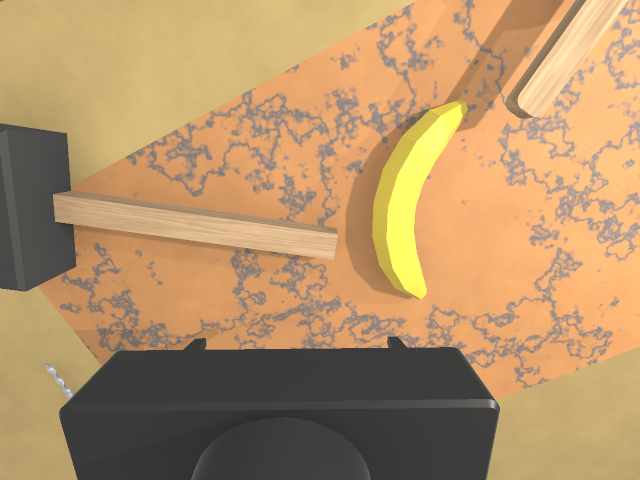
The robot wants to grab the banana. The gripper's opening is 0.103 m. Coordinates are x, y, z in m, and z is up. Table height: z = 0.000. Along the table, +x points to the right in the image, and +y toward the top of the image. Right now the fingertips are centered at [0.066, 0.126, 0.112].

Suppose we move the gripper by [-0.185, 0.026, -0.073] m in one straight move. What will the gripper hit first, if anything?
The mallet
